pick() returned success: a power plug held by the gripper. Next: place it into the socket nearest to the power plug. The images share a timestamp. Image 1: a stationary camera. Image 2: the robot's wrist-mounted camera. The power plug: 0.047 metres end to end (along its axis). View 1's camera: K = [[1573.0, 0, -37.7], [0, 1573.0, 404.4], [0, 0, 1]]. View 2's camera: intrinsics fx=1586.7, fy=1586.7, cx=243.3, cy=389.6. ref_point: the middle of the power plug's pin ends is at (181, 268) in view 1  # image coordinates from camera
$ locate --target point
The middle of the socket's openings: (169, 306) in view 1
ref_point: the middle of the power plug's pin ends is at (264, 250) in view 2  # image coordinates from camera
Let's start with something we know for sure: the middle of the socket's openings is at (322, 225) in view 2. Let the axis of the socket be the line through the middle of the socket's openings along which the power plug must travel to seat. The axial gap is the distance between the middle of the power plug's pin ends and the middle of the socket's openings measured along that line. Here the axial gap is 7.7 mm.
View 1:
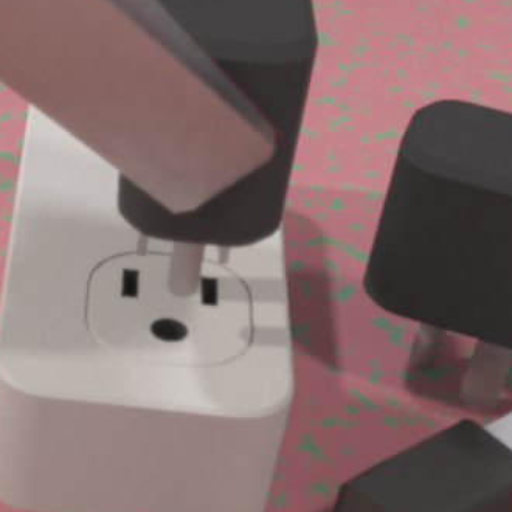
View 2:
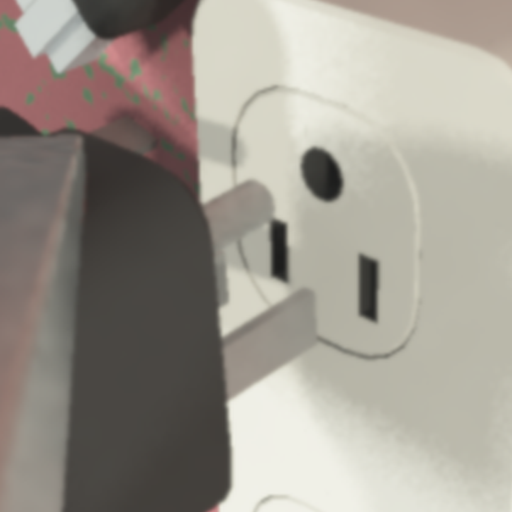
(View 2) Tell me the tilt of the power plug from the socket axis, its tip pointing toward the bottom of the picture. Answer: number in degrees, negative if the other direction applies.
-2.2
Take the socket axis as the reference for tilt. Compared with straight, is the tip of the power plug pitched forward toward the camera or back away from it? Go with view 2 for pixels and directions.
The tip is pitched forward toward the camera.
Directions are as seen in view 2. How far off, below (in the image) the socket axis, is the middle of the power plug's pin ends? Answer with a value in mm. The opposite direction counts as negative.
-1
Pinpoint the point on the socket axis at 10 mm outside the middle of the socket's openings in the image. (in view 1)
(178, 255)
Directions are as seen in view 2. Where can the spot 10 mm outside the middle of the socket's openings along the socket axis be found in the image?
(255, 261)
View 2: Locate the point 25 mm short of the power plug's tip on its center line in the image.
(79, 359)
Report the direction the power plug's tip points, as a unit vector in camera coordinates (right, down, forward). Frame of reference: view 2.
[0.70, -0.45, 0.56]
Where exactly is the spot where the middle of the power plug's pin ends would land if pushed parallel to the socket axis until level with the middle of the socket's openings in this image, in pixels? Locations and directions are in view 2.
(316, 223)
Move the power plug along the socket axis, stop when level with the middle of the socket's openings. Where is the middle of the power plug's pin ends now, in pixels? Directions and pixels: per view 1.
(174, 307)
